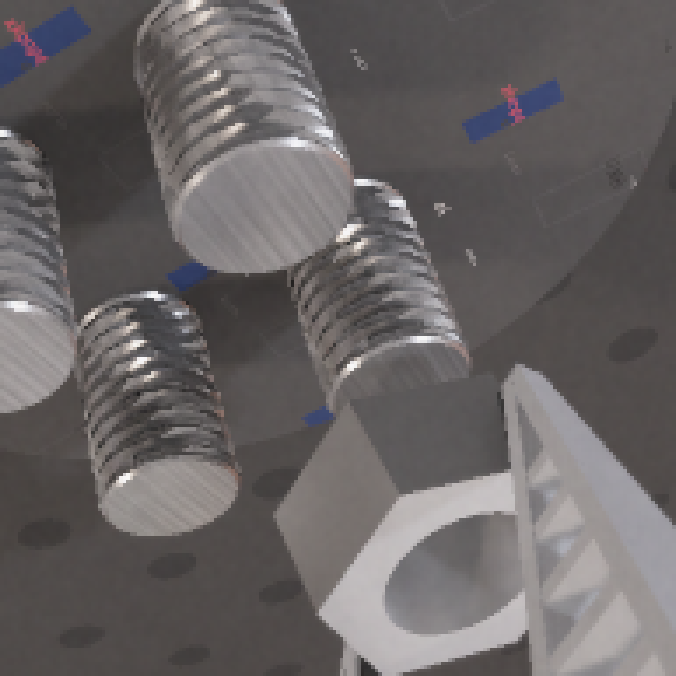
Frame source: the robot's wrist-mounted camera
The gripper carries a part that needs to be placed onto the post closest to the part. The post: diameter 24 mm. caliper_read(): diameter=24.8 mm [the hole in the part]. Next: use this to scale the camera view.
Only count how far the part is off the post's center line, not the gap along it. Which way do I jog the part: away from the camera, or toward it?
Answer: toward
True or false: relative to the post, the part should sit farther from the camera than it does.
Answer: False
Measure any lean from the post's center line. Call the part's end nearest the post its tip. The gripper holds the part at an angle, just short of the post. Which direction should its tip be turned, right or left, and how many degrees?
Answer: Right, 8 degrees
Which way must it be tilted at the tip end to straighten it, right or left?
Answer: right
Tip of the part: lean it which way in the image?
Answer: Right
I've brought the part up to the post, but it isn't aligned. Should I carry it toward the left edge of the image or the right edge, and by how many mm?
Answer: The right edge, 4 mm
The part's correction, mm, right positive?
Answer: 4 mm
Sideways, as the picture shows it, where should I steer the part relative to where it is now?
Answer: Further right
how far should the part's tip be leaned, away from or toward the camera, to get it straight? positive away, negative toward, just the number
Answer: -12°
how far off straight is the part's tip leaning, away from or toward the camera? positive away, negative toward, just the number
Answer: +12°
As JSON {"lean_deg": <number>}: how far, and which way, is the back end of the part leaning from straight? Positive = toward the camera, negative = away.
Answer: {"lean_deg": 12}
